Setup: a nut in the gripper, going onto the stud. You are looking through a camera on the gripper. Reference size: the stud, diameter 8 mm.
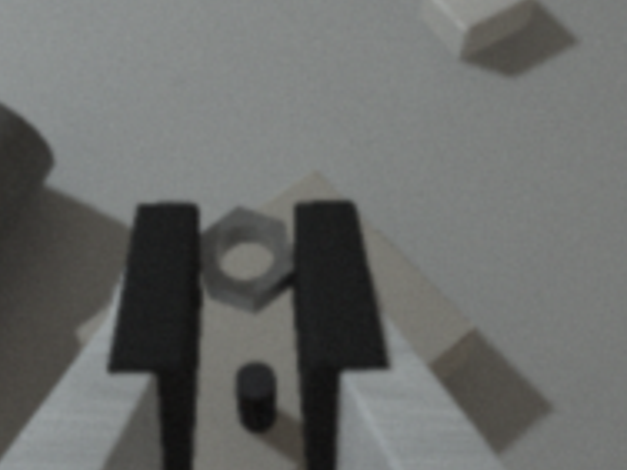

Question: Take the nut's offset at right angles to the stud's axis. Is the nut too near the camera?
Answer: Yes
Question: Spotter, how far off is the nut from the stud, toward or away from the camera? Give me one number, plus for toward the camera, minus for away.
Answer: +1.5 mm
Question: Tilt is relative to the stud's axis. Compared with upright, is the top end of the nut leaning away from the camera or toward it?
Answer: toward
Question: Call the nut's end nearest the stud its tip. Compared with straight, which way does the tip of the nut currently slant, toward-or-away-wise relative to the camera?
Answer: Away from the camera
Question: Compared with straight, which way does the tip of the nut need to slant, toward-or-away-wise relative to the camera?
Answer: Toward the camera
